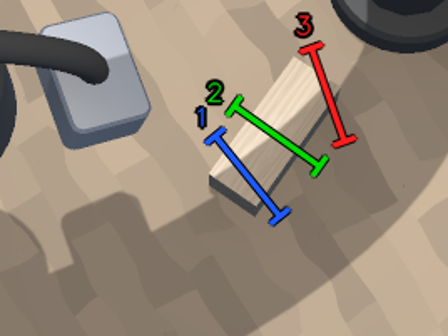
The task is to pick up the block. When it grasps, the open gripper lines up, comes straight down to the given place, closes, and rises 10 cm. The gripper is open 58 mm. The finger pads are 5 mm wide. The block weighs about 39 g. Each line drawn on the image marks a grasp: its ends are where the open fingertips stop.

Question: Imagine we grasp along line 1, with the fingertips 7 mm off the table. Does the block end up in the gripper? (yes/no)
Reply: yes
